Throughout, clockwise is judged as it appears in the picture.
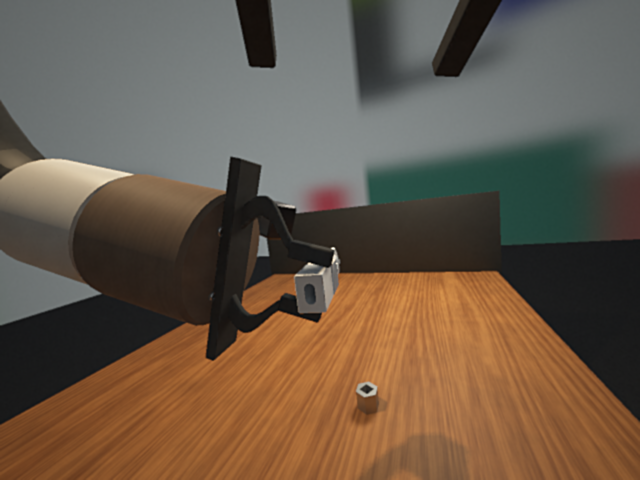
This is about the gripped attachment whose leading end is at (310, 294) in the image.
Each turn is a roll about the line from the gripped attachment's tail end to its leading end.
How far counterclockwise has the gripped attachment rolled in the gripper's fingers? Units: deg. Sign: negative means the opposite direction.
18
